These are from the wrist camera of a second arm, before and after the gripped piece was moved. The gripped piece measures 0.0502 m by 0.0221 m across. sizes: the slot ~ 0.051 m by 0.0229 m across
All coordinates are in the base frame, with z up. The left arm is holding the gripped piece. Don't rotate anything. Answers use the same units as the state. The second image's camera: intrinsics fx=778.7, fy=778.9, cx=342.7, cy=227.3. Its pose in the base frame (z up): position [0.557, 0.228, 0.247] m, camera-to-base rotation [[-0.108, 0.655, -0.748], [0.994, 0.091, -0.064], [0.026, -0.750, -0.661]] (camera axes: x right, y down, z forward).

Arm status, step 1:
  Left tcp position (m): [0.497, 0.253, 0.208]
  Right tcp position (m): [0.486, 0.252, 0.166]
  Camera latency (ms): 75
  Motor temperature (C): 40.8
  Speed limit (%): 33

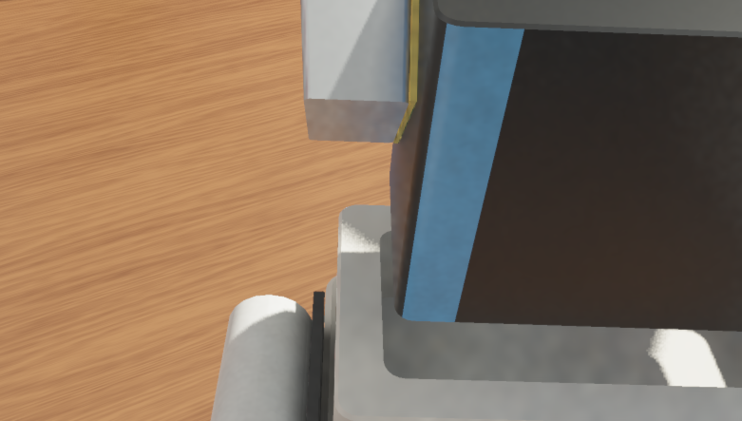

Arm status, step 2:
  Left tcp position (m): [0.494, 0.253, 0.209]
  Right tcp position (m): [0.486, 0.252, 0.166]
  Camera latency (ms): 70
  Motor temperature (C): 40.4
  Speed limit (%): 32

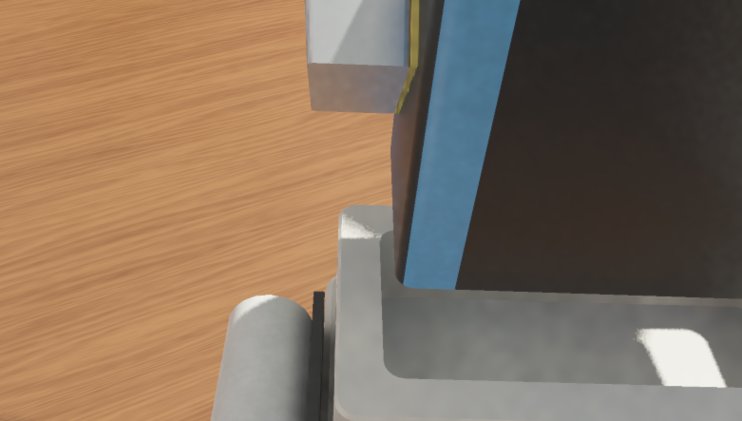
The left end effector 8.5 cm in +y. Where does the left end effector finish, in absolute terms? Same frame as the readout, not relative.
[0.494, 0.338, 0.209]
